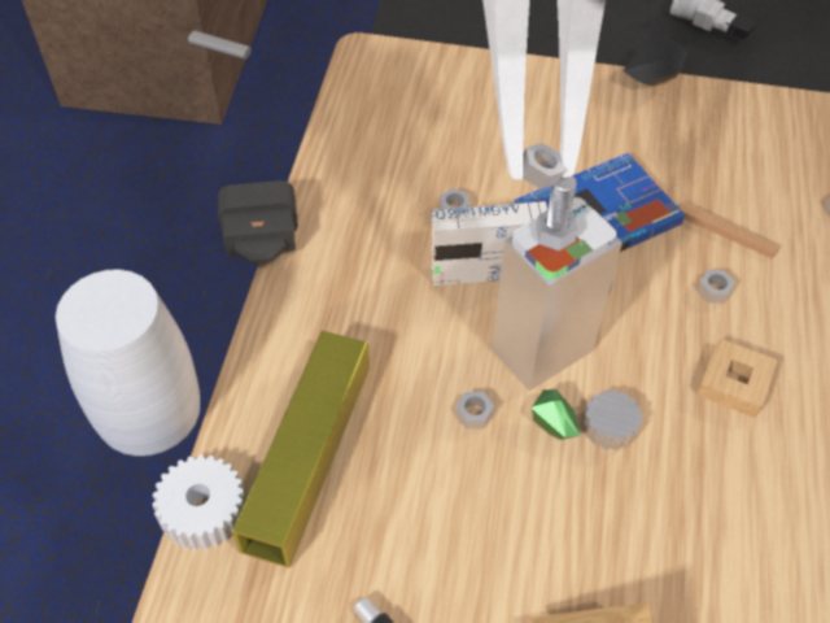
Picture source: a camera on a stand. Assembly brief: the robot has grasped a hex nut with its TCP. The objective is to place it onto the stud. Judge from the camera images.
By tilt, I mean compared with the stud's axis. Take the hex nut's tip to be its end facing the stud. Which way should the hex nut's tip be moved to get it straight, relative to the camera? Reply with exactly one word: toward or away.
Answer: away
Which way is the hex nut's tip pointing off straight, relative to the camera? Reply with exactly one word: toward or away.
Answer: toward
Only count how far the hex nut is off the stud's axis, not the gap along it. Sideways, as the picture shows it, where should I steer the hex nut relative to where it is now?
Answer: Further right
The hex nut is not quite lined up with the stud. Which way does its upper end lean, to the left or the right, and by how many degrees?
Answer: To the right, 19°
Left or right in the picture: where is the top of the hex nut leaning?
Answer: Right
